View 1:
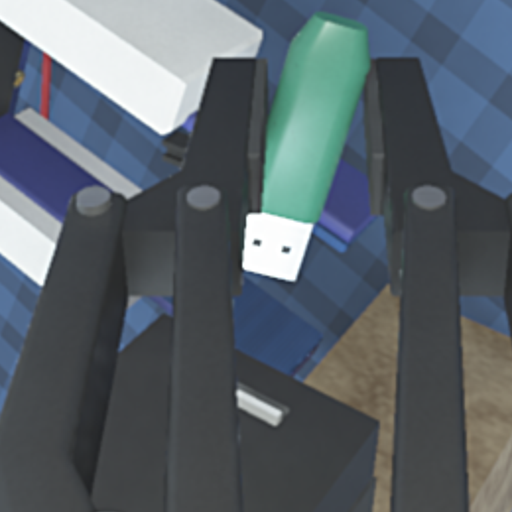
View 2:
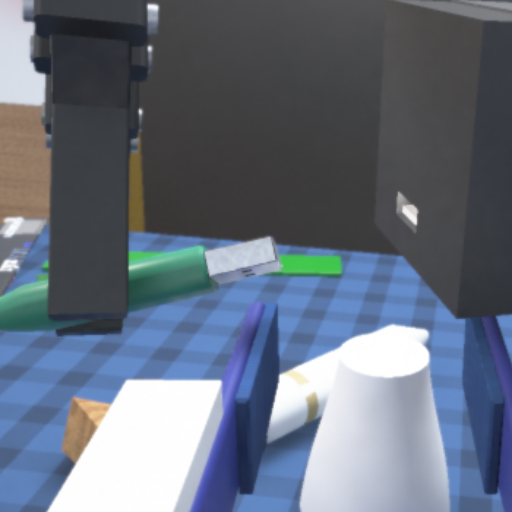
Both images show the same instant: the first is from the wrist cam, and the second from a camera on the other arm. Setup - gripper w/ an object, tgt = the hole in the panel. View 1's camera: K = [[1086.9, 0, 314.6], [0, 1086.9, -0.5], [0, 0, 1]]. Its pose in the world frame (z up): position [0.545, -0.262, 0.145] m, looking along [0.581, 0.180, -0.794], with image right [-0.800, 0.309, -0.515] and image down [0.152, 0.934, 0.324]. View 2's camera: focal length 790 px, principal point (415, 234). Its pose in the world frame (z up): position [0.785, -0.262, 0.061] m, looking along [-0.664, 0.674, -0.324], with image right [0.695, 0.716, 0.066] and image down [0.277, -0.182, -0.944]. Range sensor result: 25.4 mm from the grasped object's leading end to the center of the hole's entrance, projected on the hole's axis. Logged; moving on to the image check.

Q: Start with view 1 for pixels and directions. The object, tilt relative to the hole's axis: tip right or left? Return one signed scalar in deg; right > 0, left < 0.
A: -12.7
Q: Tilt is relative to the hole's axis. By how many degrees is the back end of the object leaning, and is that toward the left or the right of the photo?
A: 12.7°, toward the right.
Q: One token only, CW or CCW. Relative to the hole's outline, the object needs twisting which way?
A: CW
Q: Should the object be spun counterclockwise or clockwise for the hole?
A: Clockwise
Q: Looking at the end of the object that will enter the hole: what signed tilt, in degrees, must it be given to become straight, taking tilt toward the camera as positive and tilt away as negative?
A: -8.1°
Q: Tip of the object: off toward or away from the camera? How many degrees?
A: Toward, 8.1°
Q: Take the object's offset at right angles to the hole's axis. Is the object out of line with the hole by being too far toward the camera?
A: No
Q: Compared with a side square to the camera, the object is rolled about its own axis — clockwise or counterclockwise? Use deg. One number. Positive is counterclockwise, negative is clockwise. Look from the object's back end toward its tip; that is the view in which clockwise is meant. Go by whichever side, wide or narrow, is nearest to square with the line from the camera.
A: 8.0
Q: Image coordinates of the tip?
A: (263, 267)
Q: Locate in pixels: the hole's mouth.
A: (255, 402)
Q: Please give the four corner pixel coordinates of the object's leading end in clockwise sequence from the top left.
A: (231, 252), (294, 268), (295, 281), (230, 265)
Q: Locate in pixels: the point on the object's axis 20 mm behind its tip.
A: (294, 169)
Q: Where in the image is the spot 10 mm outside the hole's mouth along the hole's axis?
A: (257, 361)
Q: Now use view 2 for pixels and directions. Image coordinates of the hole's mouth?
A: (406, 211)
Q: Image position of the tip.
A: (277, 253)
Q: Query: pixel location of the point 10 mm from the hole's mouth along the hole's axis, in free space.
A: (356, 213)
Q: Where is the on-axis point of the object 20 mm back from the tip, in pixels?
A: (166, 279)
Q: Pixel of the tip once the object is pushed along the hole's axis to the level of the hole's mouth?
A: (410, 246)
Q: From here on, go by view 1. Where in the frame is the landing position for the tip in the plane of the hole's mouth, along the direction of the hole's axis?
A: (256, 375)
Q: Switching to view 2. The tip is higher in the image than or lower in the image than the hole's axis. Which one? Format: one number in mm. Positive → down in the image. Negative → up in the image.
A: 7
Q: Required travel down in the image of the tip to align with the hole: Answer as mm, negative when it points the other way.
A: -7
